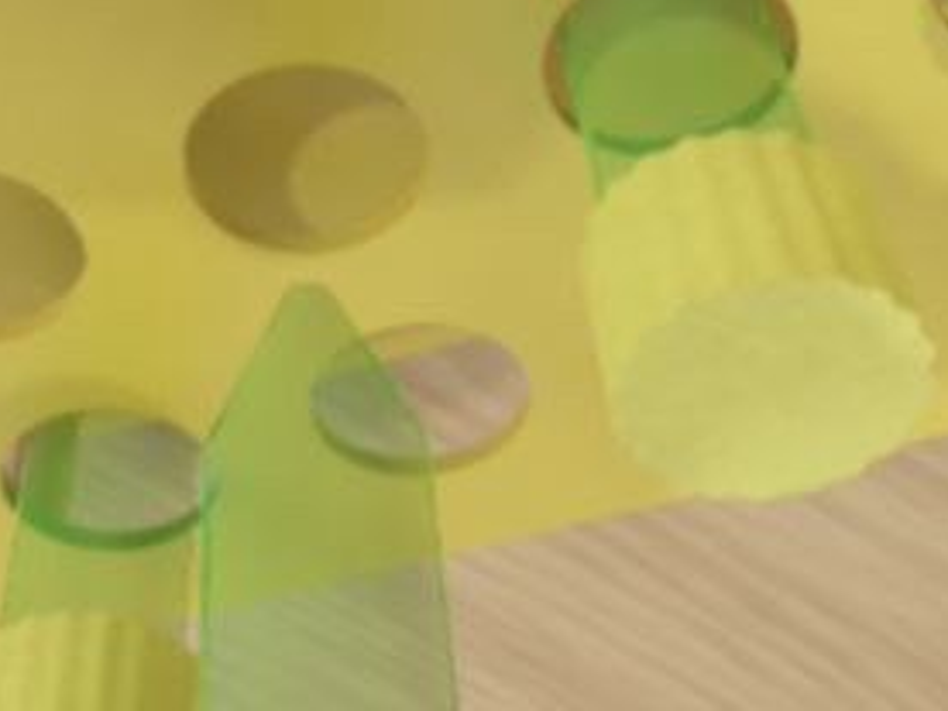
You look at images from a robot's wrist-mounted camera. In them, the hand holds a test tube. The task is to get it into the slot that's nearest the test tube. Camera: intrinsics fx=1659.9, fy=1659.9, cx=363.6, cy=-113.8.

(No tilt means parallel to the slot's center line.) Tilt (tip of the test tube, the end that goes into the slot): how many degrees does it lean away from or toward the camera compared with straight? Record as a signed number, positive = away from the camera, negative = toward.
-2°
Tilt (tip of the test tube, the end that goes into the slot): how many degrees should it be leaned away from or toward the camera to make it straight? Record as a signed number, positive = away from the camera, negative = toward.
2°
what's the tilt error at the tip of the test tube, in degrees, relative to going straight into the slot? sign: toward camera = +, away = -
+2°
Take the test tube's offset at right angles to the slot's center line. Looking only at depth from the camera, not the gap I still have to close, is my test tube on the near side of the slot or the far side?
It's on the far side.
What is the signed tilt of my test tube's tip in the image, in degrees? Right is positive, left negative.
-2°
